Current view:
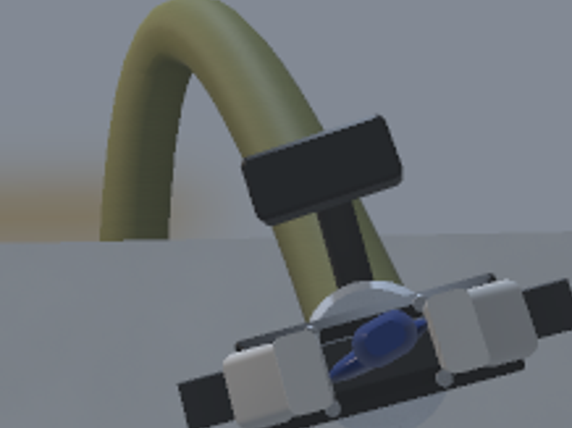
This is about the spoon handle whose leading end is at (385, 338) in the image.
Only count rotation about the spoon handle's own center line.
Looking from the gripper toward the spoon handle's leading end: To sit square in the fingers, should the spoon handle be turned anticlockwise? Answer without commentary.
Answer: yes
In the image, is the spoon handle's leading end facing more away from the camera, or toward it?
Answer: toward
